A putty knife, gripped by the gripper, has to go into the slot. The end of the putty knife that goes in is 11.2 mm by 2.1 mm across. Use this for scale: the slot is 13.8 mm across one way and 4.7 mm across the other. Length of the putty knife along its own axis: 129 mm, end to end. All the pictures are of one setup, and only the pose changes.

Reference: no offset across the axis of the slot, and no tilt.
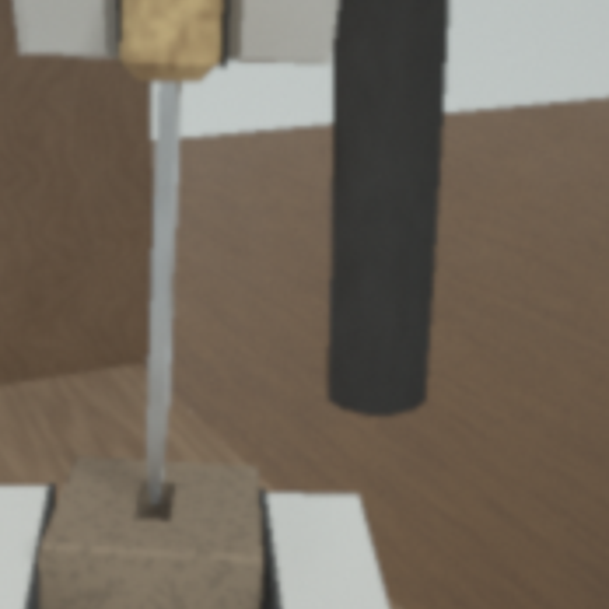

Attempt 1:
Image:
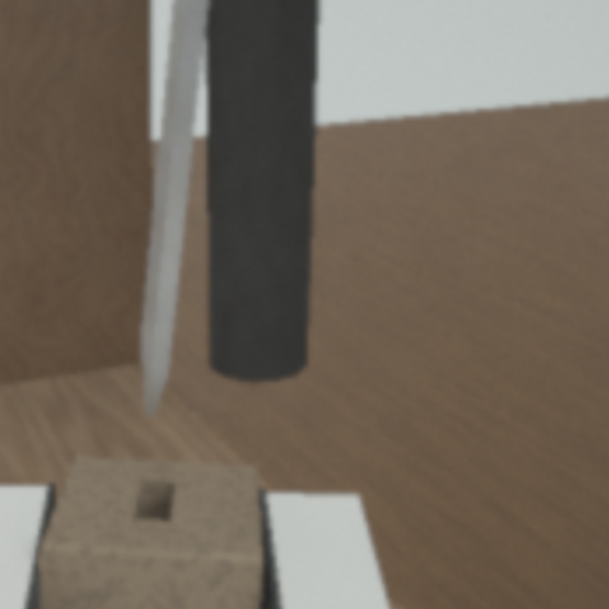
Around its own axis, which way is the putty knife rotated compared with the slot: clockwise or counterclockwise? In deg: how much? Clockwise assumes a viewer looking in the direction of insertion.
counterclockwise, 10°
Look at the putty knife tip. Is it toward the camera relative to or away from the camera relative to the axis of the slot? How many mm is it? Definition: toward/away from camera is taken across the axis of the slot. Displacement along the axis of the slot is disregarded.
toward, 4.8 mm
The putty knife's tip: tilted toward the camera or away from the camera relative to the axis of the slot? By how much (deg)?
away, 12°
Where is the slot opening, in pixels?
(155, 500)

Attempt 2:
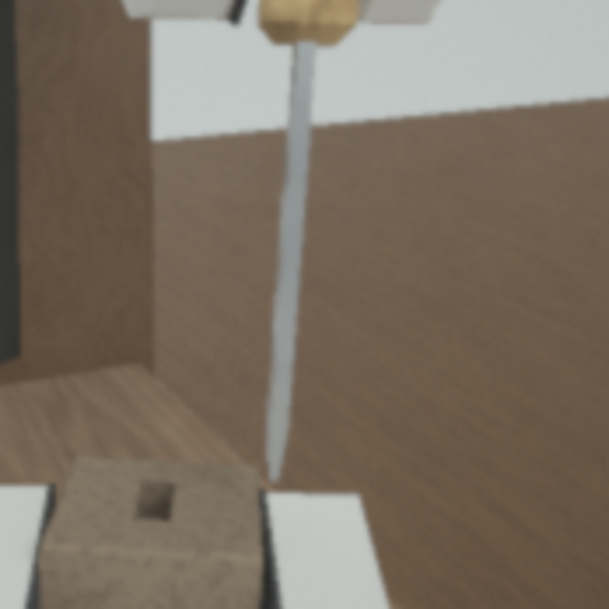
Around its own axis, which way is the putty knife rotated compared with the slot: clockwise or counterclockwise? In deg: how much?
0°
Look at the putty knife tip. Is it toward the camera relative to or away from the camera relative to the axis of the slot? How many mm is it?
toward, 1.4 mm
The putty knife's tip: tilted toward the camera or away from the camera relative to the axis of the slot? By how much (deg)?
toward, 2°
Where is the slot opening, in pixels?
(155, 500)

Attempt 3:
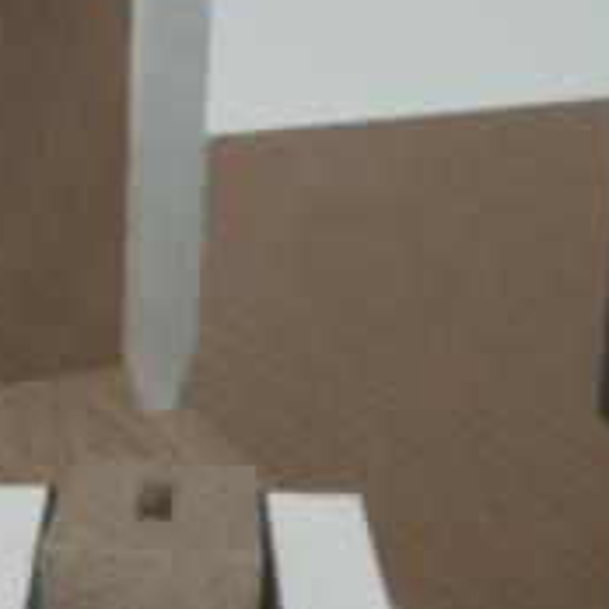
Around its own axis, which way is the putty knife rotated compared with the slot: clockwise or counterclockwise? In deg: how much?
clockwise, 40°
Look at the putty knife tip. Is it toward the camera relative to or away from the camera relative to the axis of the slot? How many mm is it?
away, 1.5 mm
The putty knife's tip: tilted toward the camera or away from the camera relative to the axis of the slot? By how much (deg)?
0°
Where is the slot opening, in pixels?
(155, 500)

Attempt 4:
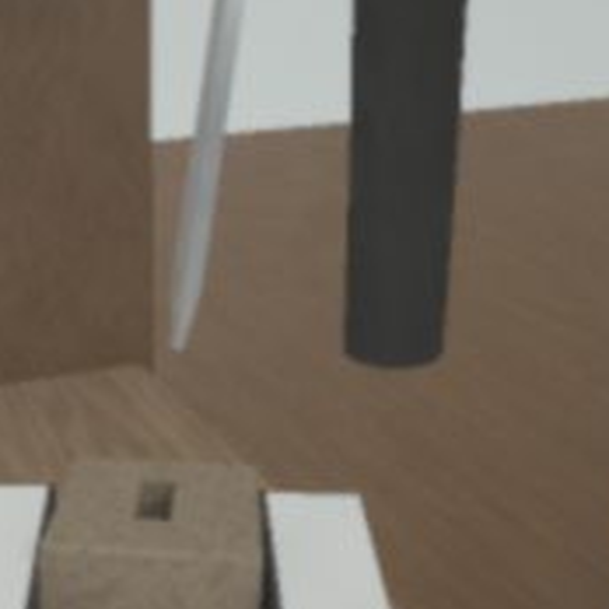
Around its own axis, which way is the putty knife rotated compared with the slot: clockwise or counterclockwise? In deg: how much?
counterclockwise, 9°
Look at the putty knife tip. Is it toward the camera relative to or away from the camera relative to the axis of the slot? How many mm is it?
toward, 4.0 mm
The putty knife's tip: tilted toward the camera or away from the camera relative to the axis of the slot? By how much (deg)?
toward, 5°
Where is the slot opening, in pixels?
(155, 500)

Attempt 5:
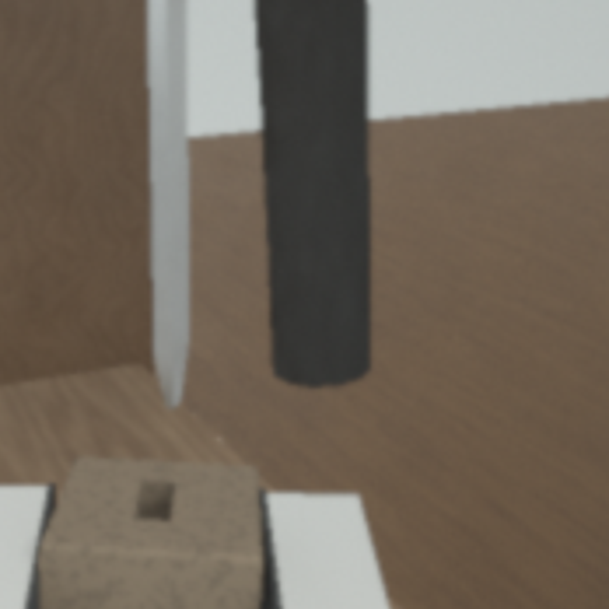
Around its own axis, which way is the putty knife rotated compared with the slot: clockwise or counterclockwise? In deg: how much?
clockwise, 9°
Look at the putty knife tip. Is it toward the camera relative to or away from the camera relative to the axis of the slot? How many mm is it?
away, 1.3 mm
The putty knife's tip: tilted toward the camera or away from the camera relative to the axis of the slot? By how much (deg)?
0°
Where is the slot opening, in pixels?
(155, 500)
